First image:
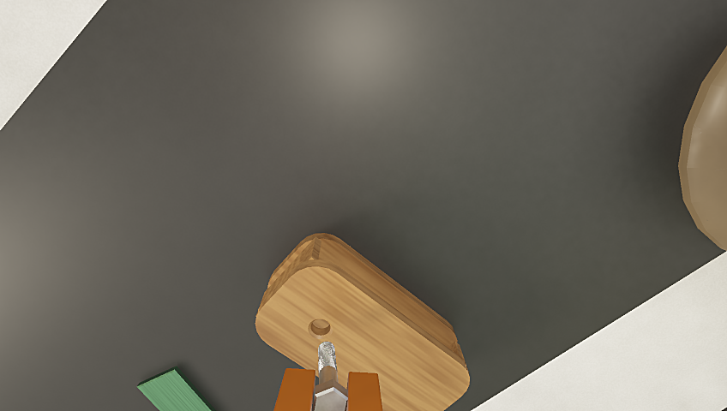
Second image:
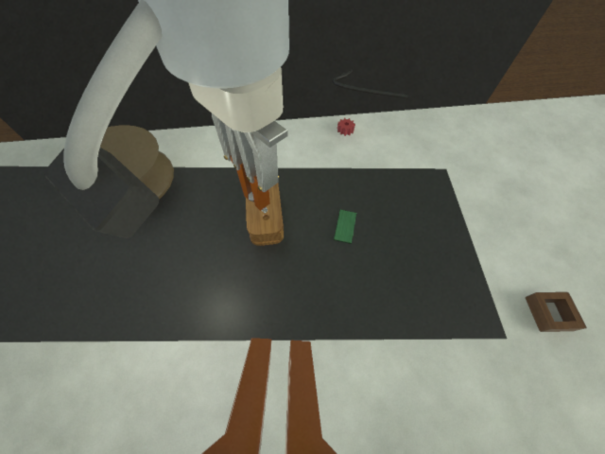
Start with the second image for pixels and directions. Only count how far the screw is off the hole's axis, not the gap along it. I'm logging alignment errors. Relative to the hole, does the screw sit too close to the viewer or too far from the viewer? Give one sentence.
It sits too far from the viewer.
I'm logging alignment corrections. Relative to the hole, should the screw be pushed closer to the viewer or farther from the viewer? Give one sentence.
It should be pushed closer to the viewer.
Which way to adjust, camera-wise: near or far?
Near.
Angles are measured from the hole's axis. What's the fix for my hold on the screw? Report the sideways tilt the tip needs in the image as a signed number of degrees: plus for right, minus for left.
-16.6°
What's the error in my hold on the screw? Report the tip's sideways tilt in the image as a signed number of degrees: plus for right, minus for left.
16.6°
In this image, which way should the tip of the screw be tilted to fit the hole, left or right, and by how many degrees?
Left, 16.6 degrees
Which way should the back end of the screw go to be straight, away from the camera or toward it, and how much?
Away from the camera, 5.3 degrees.
